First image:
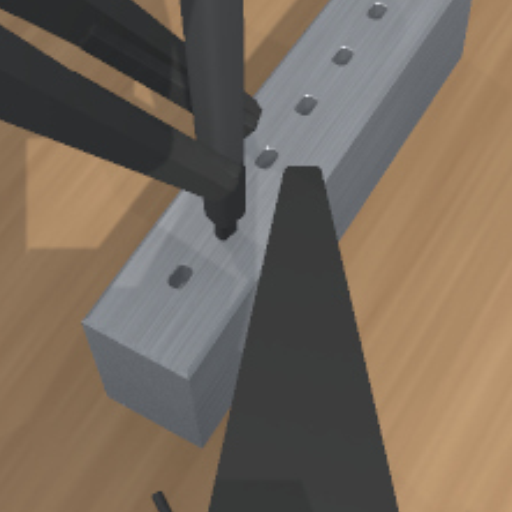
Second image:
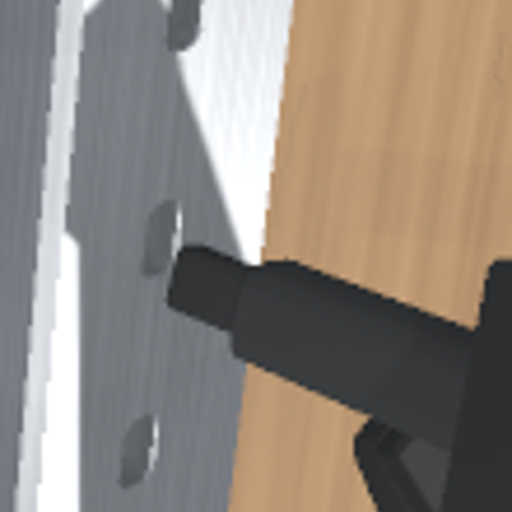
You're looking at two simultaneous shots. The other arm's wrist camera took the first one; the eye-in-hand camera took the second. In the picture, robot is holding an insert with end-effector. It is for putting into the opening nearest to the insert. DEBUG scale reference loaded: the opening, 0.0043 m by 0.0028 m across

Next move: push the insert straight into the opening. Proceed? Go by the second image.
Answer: Not yet. Roll the insert 13.3 degrees anticlockwise, as seen from its back end. Shift the insert 1.3 mm toward the top of the picture and 3.0 mm nearer to the camera. Then slide it straight in.
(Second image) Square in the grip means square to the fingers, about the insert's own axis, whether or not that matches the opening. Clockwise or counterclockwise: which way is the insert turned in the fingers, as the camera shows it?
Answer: clockwise
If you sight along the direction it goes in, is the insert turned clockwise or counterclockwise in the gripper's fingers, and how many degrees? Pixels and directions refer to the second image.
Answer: Clockwise, 29.7 degrees
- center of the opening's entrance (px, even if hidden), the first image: (225, 215)
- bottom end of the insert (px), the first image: (226, 231)
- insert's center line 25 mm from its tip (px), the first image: (219, 130)
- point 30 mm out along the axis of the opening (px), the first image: (213, 94)
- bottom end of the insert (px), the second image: (182, 275)
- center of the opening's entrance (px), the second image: (162, 239)
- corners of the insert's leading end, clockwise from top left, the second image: (178, 243), (202, 241), (187, 306), (162, 309)
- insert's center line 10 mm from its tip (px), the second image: (332, 337)
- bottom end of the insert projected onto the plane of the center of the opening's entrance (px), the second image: (179, 273)
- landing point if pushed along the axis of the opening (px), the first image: (226, 232)
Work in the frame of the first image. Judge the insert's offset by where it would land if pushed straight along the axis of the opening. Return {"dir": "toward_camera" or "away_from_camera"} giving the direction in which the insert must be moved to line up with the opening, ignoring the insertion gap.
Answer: {"dir": "away_from_camera"}
